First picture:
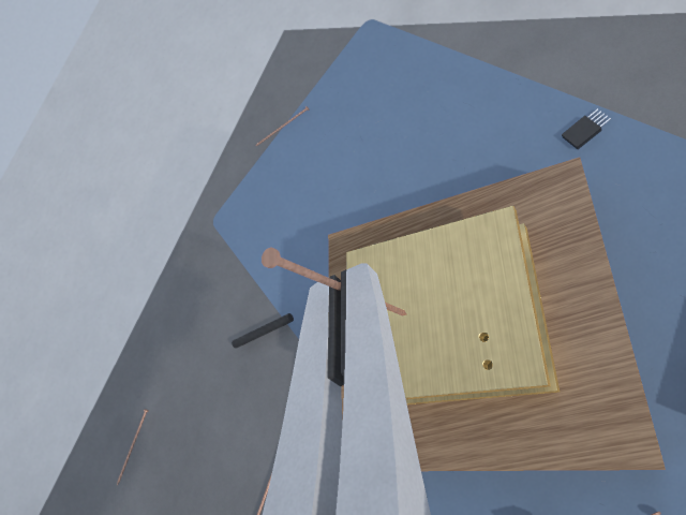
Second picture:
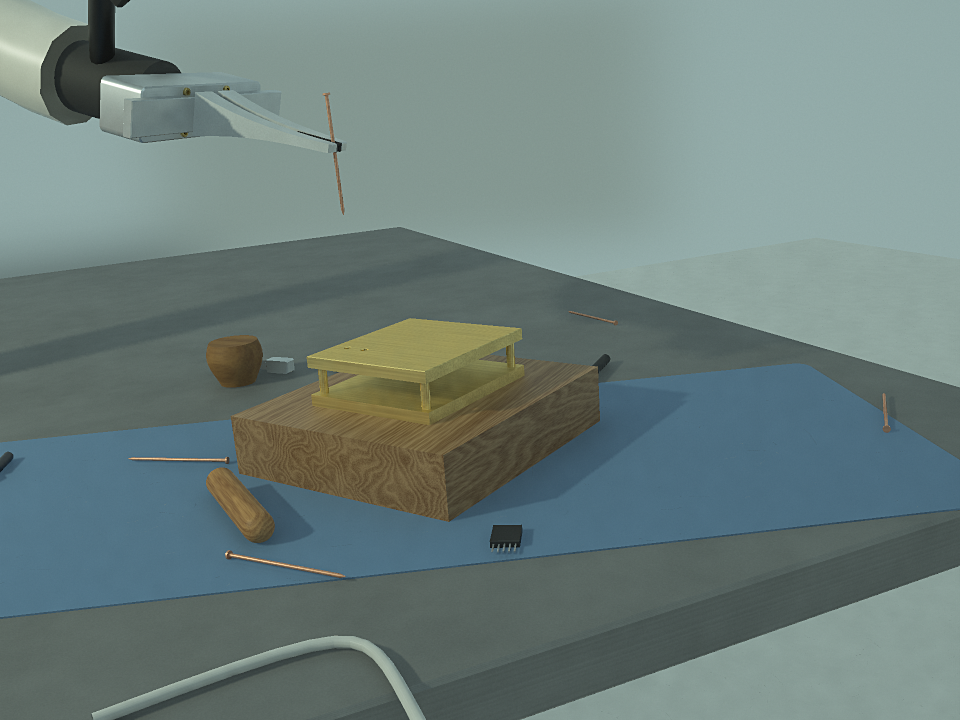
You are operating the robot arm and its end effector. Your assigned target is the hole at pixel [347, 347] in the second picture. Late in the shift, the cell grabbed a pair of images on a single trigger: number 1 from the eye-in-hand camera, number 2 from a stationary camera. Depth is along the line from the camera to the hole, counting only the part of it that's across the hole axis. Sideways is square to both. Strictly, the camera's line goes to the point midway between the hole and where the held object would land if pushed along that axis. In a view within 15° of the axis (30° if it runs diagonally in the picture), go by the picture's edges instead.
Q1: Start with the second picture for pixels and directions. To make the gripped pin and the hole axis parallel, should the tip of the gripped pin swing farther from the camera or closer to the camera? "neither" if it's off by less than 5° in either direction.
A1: neither
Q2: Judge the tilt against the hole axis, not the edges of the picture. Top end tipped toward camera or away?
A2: away
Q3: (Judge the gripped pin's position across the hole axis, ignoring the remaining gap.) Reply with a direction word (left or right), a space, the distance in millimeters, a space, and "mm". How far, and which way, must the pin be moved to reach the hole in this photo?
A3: left 6 mm
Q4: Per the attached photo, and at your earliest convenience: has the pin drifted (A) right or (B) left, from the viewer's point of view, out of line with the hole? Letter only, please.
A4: A
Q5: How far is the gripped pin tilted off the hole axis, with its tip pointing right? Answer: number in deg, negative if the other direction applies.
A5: +2
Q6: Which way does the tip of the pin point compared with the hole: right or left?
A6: Right
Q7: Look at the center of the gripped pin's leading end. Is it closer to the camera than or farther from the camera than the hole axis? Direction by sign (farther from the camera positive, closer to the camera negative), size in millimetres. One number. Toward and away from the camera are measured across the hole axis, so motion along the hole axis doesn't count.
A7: -1
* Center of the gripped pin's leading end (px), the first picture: (406, 314)
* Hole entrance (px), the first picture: (487, 364)
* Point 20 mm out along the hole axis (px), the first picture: (473, 357)
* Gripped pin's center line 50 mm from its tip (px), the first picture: (313, 275)
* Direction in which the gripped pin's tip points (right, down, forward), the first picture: [0.54, 0.28, 0.79]
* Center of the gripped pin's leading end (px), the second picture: (343, 215)
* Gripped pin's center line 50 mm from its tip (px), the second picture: (330, 122)
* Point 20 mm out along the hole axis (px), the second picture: (344, 313)
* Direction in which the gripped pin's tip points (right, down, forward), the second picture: [0.11, 0.97, 0.23]
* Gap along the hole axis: 76 mm
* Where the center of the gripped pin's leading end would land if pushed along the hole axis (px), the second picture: (357, 347)
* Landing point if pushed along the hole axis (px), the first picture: (479, 353)
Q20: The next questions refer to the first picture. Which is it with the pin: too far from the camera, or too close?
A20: Too far from the camera, 5 mm.
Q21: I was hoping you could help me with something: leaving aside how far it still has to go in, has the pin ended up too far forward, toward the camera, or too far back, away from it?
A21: back
